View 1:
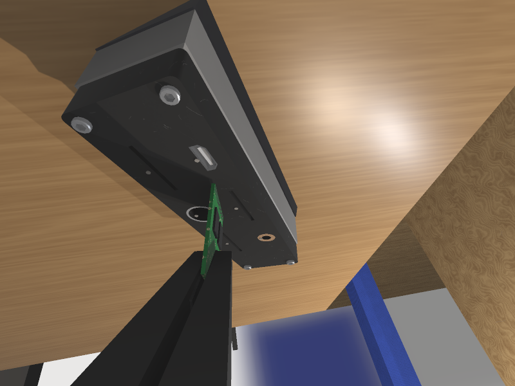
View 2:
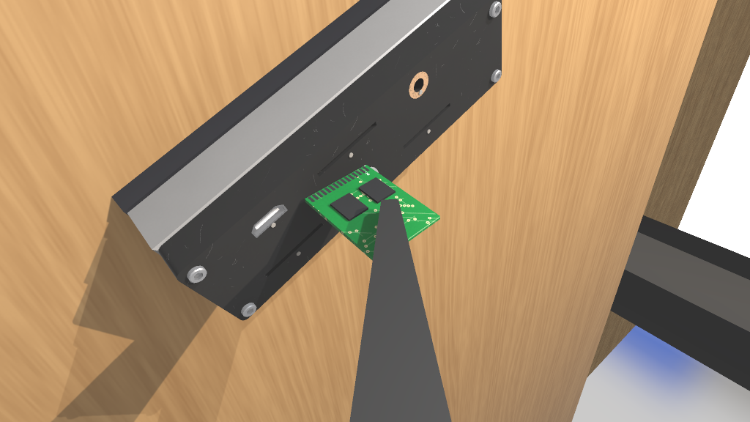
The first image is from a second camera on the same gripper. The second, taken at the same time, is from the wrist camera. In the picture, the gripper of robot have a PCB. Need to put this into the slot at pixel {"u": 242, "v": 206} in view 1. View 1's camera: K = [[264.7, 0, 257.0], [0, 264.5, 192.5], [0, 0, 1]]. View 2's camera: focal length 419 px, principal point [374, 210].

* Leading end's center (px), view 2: [336, 182]
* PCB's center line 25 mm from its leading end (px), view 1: [213, 247]
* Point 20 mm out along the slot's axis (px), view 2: [381, 172]
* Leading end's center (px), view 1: [217, 201]
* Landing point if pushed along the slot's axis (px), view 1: [218, 199]
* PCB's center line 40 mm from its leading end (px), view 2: [406, 236]
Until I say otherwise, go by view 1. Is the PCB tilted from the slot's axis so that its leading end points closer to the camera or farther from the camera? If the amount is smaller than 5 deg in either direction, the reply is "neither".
neither
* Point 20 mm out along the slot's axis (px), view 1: [241, 241]
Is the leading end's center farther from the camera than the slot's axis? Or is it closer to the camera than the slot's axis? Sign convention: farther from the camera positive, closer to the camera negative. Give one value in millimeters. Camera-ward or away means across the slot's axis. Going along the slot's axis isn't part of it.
-6
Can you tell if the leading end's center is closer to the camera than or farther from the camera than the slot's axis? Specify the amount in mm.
Closer, 6 mm
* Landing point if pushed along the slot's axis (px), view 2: [334, 180]
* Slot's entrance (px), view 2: [347, 148]
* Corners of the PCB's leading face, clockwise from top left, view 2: [304, 198], [366, 164], [366, 167], [304, 201]
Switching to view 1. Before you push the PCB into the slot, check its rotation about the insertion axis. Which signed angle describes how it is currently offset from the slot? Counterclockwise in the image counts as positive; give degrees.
-19°
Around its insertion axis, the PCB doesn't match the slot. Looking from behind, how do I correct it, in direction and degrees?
Counter-clockwise by 19°
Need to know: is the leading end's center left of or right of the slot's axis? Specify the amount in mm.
Left, 13 mm
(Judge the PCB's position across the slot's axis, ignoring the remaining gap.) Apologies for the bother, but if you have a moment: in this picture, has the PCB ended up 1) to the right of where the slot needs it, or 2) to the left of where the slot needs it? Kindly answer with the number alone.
2
